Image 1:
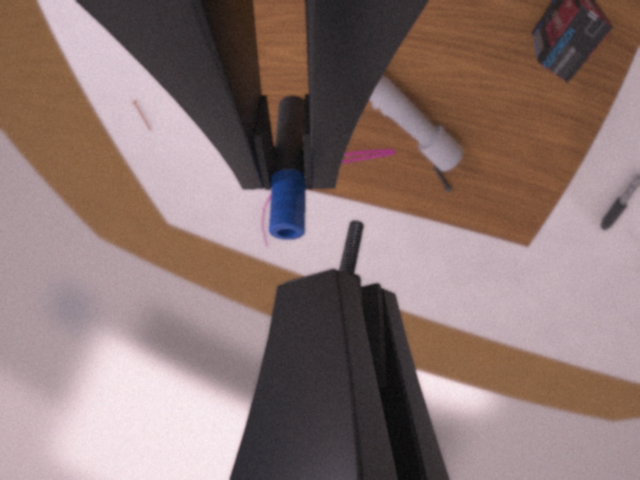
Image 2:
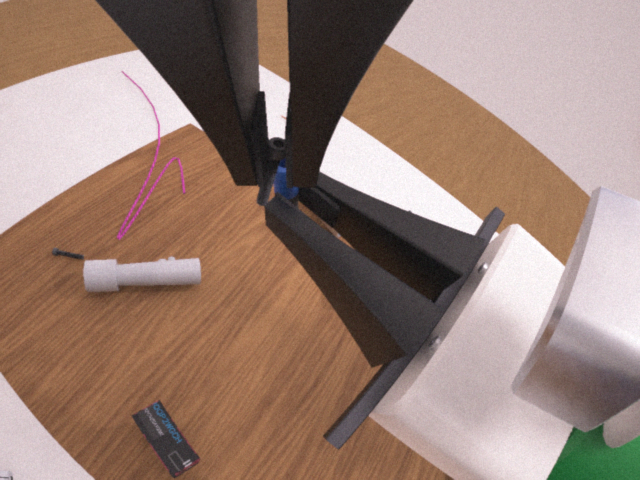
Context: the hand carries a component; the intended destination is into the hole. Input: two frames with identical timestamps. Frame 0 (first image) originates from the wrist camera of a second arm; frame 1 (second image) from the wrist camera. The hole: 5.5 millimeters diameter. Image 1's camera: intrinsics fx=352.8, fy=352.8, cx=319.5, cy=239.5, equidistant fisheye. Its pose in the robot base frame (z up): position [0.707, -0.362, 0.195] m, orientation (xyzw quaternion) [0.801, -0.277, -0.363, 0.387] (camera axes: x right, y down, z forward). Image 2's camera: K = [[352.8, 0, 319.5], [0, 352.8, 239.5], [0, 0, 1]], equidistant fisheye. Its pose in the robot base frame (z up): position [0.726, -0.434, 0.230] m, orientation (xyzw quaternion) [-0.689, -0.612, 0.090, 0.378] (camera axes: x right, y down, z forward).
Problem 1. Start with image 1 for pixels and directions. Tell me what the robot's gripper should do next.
Tilt the component's tail end 13 deg to the right and 7 deg away from the viewer, pivoting on its tip. Move the component 18.2 mm to the left and 6.4 mm away from the viewer. Then slide it straight in.

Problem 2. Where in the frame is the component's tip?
[356, 224]

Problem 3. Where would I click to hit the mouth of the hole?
[286, 233]

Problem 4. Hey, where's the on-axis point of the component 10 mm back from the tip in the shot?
[349, 258]

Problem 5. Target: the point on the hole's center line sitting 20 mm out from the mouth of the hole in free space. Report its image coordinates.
[284, 305]

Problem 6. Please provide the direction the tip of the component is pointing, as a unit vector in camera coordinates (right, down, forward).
[0.23, -0.83, 0.51]

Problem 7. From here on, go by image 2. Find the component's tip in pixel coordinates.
[261, 201]

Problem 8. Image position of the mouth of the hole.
[285, 162]

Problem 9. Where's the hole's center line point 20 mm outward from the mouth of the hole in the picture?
[283, 123]

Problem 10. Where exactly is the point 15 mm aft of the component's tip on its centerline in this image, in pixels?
[270, 172]

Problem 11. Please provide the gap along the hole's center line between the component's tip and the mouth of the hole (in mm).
0.6

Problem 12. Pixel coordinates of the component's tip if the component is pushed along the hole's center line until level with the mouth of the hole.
[261, 202]

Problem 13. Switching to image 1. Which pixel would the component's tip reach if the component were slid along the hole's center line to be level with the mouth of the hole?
[356, 221]
